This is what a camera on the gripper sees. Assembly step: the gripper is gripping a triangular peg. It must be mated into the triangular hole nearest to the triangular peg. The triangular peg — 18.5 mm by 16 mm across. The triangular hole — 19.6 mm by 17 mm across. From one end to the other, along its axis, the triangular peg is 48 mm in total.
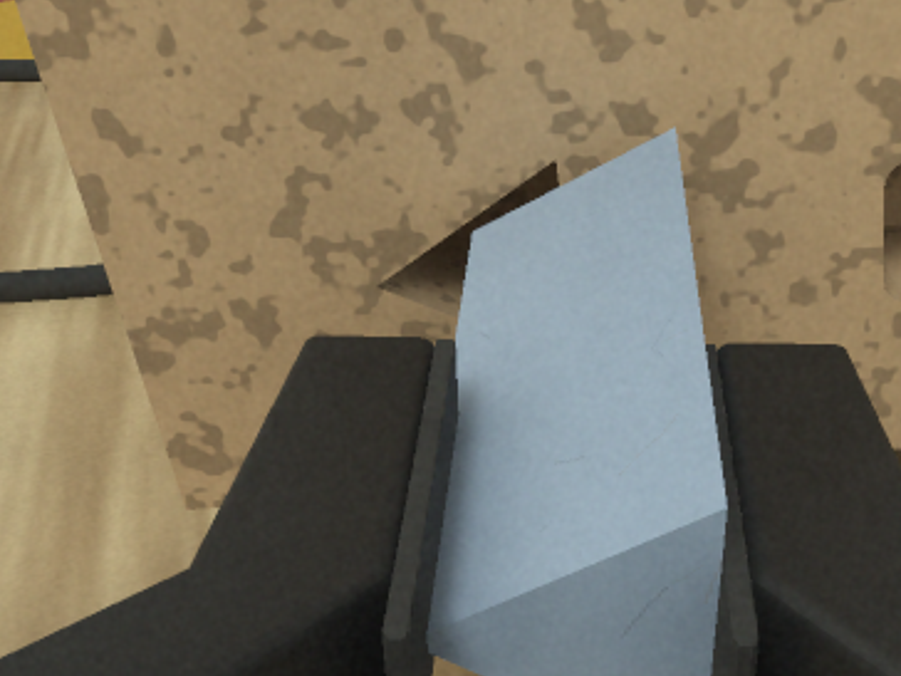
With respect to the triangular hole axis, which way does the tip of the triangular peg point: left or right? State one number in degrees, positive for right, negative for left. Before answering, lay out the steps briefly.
Tip at [603, 233]
30 mm back along its center line: [607, 444]
If it were straight, that would be at [599, 433]
The difference has a component of 9.3 px right
At about 15.83 px/mm, that's 9.3 / 15.83 = 0.6 mm
Its rear end leans asin(0.6 / 30) = 1° that way, so its tip points left
So: -1
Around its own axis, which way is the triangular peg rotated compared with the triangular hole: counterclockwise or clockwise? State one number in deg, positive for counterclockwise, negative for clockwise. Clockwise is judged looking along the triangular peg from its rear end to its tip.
-8
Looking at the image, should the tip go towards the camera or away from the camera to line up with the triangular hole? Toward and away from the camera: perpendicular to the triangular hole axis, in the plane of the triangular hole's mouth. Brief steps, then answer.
Tip at [603, 233], triangular hole at [505, 274]
Gap along the axis ≈ 3.2 mm
Pushed straight in, it lands at [603, 218]
Its miss has a component of 65.3 px towards the camera
Scale that way ≈ 10.77 px/mm
Offset = 65.3 / 10.77 = 6.1 mm
So: away
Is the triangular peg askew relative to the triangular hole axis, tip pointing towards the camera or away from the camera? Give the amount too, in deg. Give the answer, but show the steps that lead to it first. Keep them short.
If it were straight, the triangular peg would be seen about 24° from end-on
It's seen about 26° from end-on
Its rear end leans 26 - 24 = 2° away from the camera, so its tip points towards the camera
So: towards, 2°
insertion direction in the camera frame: [0.03, -0.53, 0.85]
